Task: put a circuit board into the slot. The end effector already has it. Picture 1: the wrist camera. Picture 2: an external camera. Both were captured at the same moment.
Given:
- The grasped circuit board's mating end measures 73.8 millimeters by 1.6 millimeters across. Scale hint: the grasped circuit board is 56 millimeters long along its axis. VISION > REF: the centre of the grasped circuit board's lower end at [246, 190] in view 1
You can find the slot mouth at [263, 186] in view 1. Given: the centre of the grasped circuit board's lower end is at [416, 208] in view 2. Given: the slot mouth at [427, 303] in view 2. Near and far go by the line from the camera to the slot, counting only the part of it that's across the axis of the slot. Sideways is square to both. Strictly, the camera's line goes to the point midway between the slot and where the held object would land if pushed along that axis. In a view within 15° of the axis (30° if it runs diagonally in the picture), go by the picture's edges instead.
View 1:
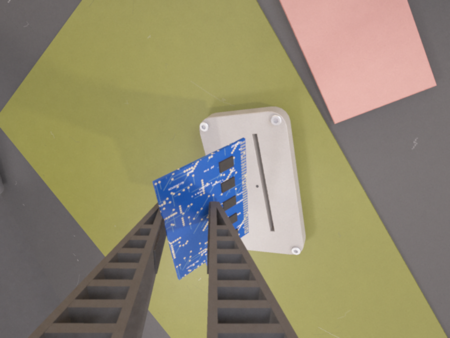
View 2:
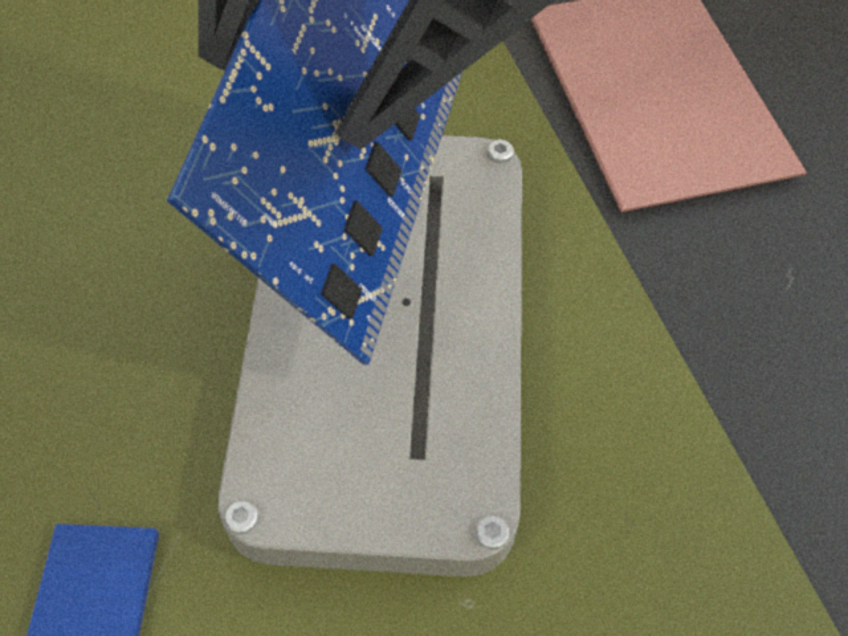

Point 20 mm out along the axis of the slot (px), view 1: [255, 202]
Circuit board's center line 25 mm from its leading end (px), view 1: [214, 209]
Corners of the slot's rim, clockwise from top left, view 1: [251, 134], [256, 134], [274, 231], [270, 231]
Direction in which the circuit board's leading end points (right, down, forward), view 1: [0.78, -0.41, 0.47]
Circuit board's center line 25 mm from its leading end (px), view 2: [351, 134]
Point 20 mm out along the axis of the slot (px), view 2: [429, 250]
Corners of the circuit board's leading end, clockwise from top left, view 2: [454, 78], [461, 77], [371, 358], [365, 358]
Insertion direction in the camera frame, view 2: [-0.01, 0.54, 0.84]
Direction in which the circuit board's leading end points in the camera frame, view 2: [0.49, 0.48, 0.73]
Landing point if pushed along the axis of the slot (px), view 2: [415, 267]
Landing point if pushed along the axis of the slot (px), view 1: [257, 173]
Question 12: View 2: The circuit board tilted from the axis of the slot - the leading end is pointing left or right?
Right
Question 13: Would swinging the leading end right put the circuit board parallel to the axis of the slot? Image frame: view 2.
No
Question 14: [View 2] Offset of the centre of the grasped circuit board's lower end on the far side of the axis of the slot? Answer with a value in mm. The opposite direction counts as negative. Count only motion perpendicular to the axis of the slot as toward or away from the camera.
9.8
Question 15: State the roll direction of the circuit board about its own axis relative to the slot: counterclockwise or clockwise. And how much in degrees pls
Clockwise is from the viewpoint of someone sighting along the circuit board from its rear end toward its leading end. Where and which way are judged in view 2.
13.8 degrees clockwise
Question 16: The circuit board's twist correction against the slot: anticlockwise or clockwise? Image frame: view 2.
The twist correction is anticlockwise.
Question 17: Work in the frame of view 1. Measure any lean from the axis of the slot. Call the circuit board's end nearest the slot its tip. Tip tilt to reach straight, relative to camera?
19.2° away from the camera.
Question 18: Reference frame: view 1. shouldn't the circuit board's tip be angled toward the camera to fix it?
no
